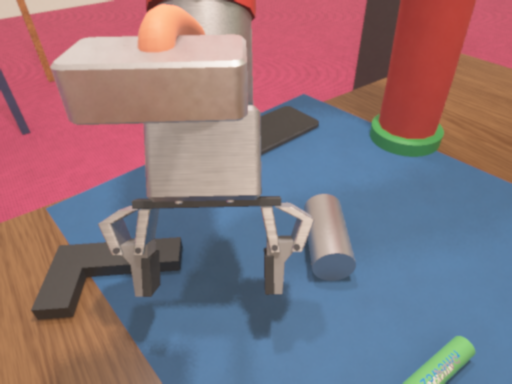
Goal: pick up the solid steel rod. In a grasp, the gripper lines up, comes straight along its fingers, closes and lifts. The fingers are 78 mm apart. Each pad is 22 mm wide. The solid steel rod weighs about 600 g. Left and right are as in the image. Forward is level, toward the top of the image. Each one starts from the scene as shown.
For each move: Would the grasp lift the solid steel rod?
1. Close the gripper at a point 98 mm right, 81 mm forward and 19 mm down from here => Yes.
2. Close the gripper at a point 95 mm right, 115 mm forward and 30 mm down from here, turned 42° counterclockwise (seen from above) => No.
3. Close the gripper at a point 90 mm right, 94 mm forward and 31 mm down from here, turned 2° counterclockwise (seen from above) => Yes.
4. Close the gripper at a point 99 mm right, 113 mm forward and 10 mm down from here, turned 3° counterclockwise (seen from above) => No.
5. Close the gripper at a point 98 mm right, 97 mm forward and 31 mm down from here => Yes.
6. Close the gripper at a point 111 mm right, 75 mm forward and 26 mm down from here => Yes.
